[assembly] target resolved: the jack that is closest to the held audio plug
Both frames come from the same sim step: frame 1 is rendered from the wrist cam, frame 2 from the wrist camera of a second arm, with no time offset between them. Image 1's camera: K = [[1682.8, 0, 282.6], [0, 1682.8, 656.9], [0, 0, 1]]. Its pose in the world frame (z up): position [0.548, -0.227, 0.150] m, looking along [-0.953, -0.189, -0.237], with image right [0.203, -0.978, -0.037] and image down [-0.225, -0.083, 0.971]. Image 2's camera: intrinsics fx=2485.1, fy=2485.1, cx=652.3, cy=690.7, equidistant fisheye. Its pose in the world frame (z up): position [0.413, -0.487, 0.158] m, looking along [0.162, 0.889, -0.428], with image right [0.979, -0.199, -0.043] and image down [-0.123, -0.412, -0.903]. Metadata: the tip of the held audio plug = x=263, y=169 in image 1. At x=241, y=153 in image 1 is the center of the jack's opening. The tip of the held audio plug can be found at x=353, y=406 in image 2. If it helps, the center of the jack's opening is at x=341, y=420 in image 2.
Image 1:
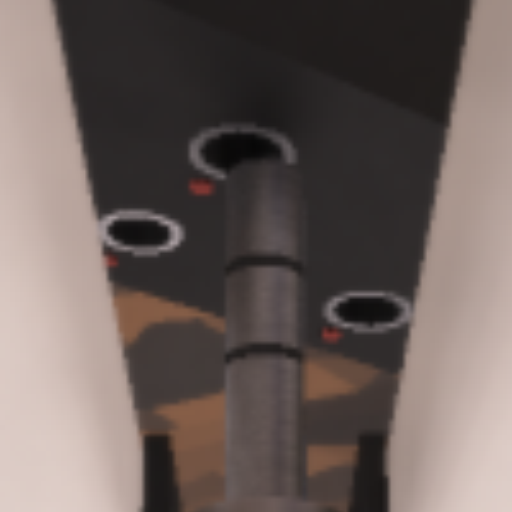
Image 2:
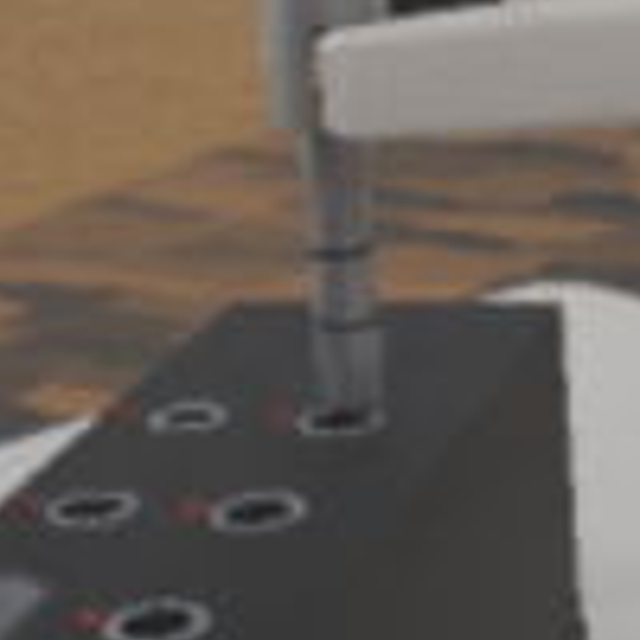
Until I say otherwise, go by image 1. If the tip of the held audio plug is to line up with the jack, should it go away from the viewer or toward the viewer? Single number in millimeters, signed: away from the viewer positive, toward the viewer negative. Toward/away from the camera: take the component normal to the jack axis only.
0.9
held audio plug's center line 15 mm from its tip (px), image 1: x=264, y=341
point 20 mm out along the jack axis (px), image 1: x=231, y=382
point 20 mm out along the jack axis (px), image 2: x=324, y=230
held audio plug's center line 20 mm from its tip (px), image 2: x=338, y=217
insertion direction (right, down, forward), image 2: [0.04, 0.90, 0.43]
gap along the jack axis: 1.8 mm
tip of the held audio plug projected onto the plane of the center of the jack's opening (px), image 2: x=354, y=423
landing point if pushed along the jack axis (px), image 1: x=264, y=149
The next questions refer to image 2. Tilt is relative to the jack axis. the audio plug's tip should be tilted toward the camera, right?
yes
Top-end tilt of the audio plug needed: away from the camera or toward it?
The top end needs tilting 2° away from the camera.
